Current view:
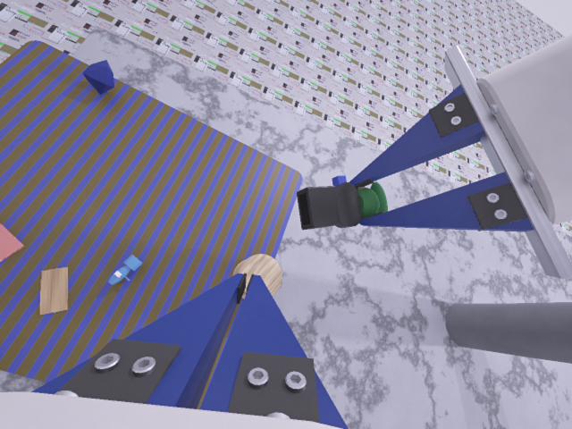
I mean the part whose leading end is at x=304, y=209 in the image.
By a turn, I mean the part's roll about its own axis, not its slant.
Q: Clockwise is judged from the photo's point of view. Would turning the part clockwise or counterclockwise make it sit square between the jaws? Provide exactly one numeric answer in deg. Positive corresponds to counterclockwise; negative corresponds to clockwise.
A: 12.0

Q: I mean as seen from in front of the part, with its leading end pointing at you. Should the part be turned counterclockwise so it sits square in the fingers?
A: Yes

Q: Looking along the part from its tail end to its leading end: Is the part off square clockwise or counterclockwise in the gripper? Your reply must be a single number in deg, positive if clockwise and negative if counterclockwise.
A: -12.0

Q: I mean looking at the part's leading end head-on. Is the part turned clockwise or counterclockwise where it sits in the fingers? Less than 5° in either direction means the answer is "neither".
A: Clockwise
